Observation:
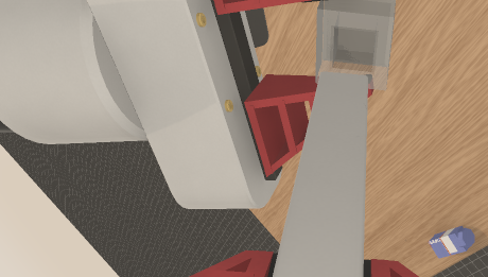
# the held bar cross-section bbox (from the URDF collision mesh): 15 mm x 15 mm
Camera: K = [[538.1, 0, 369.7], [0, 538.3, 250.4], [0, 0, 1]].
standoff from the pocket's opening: 0.042 m
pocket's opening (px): (353, 51)
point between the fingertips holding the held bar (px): (321, 267)
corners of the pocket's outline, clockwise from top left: (333, 28), (375, 33), (371, 73), (332, 69)
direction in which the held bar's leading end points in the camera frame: [0.01, -0.60, 0.80]
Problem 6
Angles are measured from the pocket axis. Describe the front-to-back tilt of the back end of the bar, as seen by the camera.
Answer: Leaning toward the camera
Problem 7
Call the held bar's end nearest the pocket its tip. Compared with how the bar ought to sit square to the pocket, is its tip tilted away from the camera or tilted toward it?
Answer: Away from the camera
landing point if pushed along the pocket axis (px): (353, 46)
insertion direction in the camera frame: [0.06, -0.66, 0.75]
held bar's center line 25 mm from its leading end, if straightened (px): (334, 136)
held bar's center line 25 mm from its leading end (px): (338, 130)
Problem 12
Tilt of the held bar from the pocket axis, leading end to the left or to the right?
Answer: left
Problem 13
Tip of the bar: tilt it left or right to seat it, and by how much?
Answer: Right by 1.8°
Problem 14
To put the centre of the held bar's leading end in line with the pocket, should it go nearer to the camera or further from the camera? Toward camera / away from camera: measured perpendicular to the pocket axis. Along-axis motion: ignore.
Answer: further
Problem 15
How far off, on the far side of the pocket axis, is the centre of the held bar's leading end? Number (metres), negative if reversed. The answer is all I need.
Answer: -0.002
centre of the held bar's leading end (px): (342, 96)
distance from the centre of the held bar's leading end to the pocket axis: 0.002 m
